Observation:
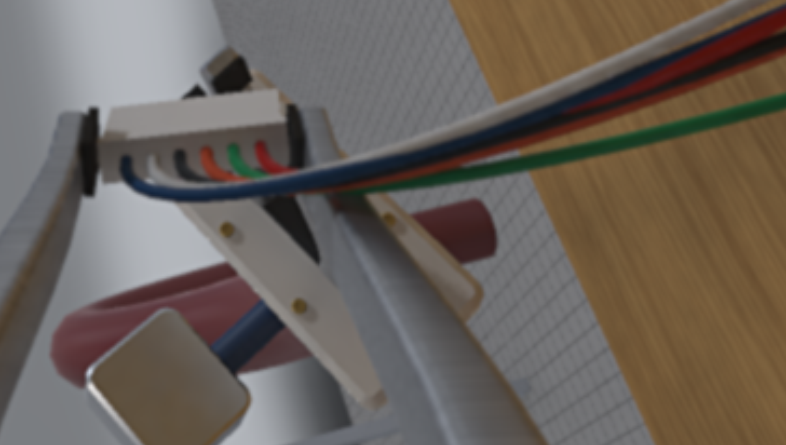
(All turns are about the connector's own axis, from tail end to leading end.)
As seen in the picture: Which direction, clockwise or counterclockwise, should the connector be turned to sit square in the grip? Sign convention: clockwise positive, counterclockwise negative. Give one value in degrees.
+7

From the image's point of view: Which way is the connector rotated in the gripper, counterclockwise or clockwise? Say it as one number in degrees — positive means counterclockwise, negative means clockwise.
+7

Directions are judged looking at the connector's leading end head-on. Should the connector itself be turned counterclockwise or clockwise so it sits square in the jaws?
counterclockwise
